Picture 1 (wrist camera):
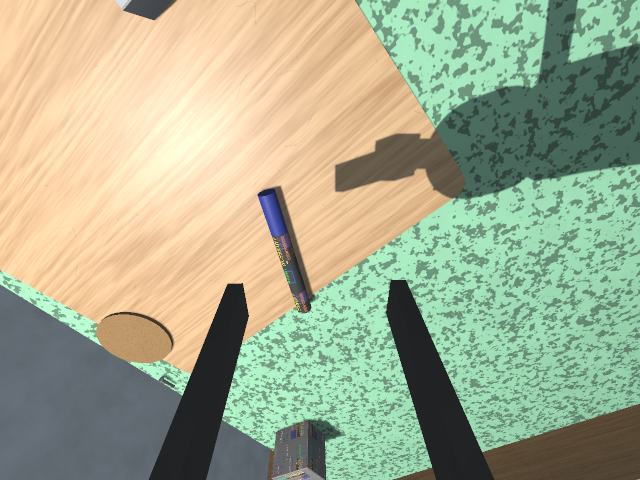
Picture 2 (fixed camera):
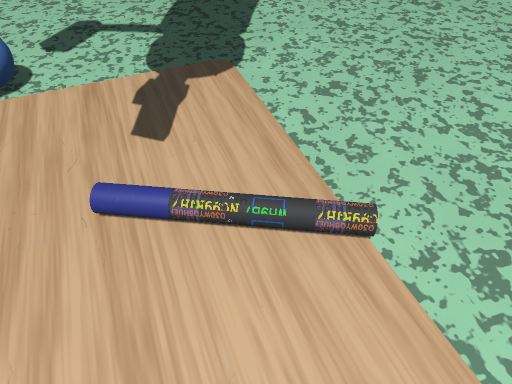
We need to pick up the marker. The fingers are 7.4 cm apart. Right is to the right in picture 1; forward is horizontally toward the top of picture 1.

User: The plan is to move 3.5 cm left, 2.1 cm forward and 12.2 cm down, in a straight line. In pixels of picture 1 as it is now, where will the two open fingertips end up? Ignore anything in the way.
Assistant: (230, 182) and (317, 181)

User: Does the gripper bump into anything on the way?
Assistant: No.

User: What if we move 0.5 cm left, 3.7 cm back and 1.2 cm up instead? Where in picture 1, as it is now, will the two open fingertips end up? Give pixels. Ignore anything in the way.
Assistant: (241, 365) and (375, 361)

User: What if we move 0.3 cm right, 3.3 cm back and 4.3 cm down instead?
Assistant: (269, 293) and (373, 291)
